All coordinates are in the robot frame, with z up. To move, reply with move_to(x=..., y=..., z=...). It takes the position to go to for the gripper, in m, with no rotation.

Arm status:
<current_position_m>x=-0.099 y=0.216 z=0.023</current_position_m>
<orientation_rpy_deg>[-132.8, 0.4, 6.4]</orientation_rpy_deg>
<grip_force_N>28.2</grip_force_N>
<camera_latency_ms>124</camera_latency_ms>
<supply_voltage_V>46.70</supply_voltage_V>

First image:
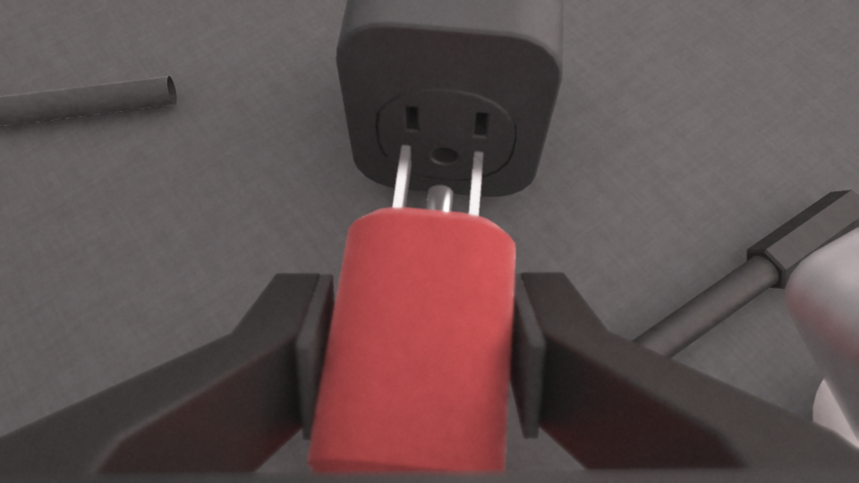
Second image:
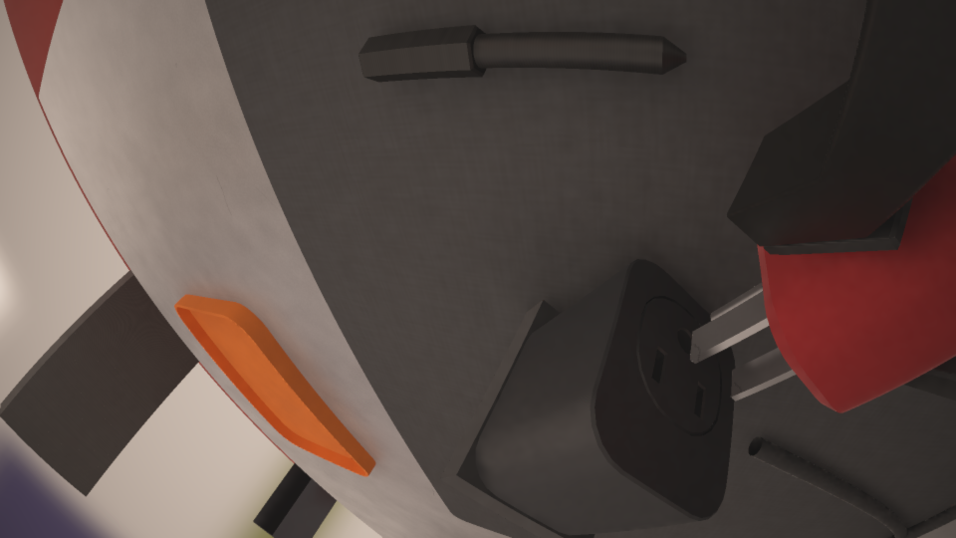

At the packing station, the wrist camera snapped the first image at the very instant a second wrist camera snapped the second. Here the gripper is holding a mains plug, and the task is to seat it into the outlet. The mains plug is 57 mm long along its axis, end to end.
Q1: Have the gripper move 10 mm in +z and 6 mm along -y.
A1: move_to(x=-0.099, y=0.210, z=0.033)

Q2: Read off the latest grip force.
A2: 28.2 N
